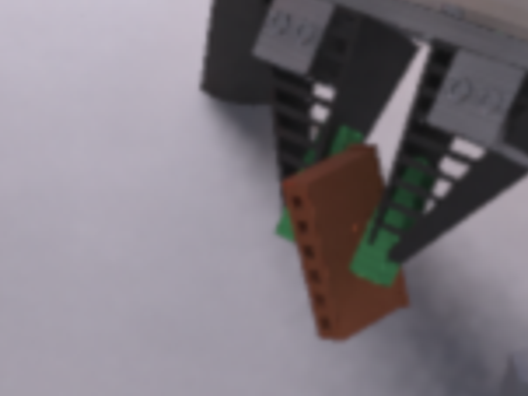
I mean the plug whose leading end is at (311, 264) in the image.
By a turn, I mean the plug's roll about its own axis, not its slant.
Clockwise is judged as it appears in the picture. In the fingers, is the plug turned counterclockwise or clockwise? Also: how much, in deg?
counterclockwise, 18.7 degrees

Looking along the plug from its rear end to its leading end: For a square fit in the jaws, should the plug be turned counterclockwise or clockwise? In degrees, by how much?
counterclockwise, 18.7 degrees

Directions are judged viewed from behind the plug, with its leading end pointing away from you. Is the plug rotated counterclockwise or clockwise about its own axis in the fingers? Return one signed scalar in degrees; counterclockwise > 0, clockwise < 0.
-18.7

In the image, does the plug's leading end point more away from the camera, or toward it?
toward

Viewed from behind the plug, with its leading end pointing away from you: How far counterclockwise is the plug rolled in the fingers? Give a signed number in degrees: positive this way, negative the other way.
-18.7
